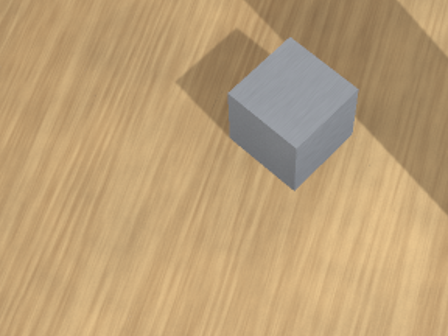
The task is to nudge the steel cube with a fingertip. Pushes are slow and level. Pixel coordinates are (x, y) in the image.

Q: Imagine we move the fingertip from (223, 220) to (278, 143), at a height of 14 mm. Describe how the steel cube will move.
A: It slides along with almost no turn.

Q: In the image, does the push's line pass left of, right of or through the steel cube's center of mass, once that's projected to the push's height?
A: Through it

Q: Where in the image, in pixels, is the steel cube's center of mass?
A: (292, 114)

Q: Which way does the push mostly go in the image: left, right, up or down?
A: up
